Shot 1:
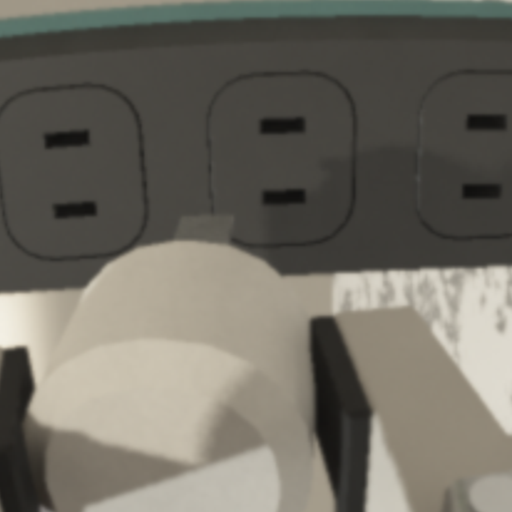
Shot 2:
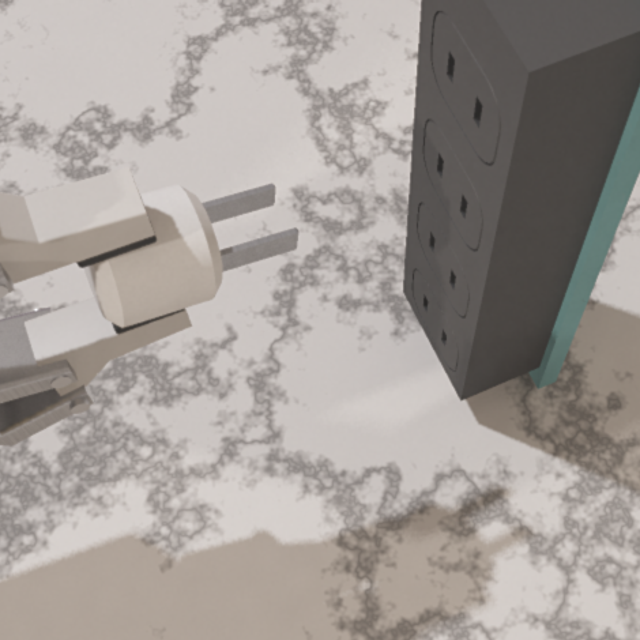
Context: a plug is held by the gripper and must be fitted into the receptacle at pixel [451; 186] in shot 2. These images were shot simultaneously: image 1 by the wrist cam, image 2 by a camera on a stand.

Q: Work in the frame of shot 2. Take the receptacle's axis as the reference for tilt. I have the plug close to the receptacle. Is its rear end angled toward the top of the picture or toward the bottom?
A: Top

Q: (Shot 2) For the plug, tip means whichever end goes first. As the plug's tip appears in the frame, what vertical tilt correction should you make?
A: Tip tilted up

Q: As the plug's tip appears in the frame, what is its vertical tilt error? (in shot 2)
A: Tip tilted down

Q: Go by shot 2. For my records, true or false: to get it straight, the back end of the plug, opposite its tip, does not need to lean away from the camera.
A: False

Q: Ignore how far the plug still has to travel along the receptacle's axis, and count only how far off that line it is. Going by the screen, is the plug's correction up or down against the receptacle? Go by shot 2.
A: The correction is down on the screen.

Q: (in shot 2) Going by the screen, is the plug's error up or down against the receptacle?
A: The error is up on the screen.

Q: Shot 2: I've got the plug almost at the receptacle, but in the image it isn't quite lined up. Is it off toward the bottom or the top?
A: top

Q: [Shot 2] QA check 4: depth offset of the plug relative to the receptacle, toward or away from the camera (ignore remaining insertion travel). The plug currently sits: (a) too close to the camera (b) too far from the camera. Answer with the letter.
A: a

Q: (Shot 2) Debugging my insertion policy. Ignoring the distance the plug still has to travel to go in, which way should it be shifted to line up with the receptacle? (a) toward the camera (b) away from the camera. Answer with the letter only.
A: b

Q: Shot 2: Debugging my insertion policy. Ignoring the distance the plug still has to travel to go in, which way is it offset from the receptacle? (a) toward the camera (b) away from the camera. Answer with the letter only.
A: a
